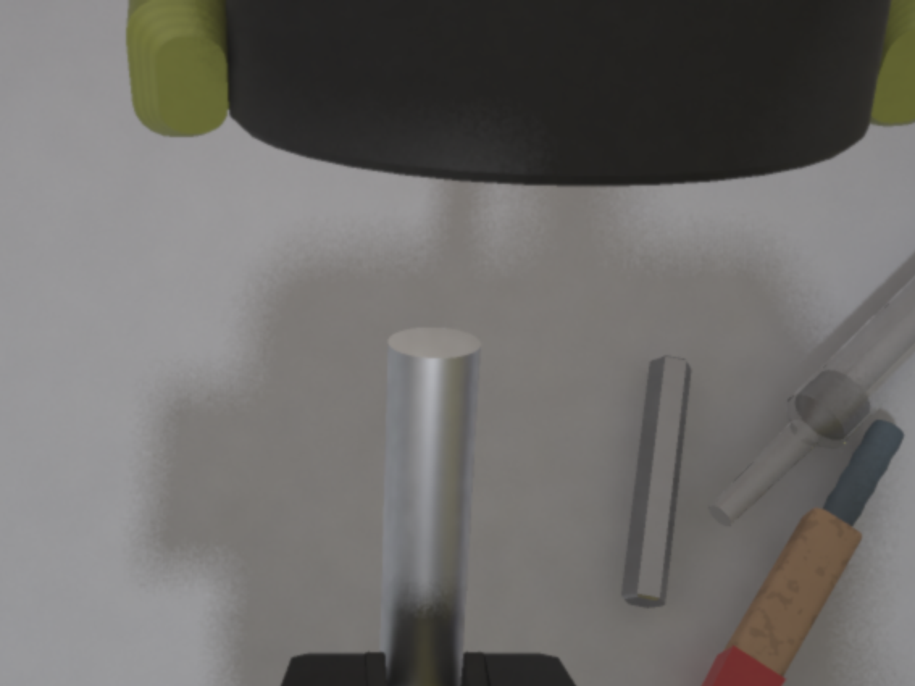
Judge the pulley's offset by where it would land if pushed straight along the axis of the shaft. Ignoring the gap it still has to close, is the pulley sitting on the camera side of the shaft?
No
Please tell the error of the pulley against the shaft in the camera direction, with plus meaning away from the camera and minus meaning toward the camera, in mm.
+3.9 mm
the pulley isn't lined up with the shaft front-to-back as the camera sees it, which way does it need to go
forward, toward the camera
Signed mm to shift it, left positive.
6.8 mm
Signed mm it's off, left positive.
-6.8 mm
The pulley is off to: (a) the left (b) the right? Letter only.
b
